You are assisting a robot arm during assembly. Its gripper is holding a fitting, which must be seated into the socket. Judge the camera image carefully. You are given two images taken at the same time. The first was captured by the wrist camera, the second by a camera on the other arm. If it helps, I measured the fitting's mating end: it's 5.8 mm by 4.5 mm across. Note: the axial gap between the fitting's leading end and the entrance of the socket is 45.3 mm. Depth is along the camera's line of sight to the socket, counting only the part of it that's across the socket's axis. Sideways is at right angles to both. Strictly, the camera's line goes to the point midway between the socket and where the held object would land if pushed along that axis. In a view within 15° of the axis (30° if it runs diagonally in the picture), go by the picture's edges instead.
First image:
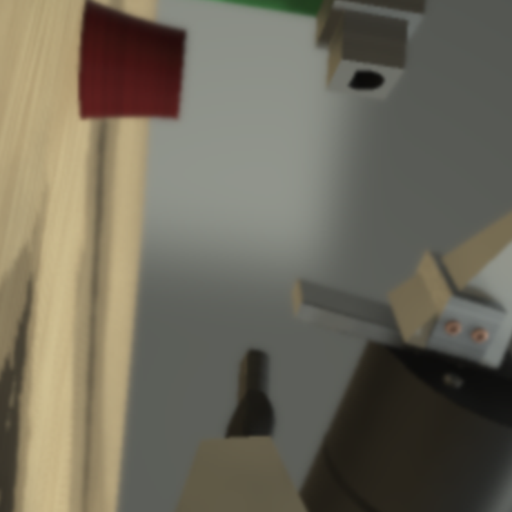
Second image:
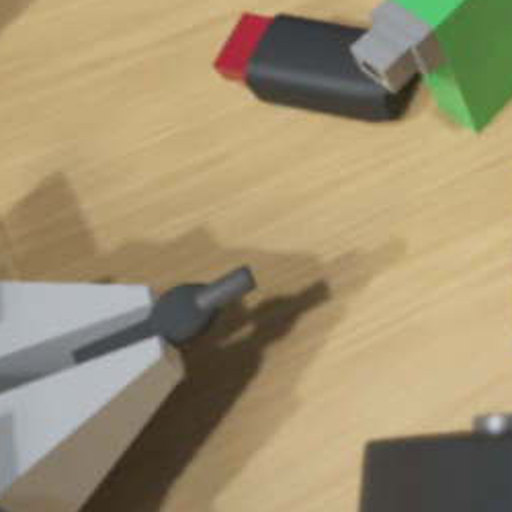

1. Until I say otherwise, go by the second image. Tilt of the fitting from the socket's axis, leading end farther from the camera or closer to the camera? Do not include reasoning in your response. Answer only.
Closer

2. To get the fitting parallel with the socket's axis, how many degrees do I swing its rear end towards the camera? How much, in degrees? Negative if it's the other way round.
+13

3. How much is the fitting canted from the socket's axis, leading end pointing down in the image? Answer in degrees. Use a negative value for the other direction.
+18

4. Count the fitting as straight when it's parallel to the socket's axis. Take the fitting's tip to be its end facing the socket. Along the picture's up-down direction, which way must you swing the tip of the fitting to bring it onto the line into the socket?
Upward

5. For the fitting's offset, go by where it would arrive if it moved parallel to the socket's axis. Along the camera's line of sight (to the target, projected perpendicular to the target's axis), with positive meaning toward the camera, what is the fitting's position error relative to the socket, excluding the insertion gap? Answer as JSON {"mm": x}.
{"mm": -8.0}

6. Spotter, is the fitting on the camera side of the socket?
No

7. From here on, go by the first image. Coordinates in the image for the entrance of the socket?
(364, 80)

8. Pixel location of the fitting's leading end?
(253, 357)

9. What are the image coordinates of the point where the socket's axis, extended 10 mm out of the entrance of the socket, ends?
(360, 140)

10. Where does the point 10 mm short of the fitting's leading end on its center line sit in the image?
(250, 412)

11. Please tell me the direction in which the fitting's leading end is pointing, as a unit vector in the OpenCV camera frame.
[0.04, -0.90, 0.44]

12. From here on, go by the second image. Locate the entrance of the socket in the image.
(372, 71)

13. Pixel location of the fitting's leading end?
(251, 276)

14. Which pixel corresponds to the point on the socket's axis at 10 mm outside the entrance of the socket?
(337, 103)

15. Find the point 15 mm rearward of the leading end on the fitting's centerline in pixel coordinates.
(177, 317)

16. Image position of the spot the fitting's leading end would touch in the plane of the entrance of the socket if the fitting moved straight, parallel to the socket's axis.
(410, 115)

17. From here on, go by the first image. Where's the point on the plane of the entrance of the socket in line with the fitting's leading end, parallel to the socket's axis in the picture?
(273, 90)
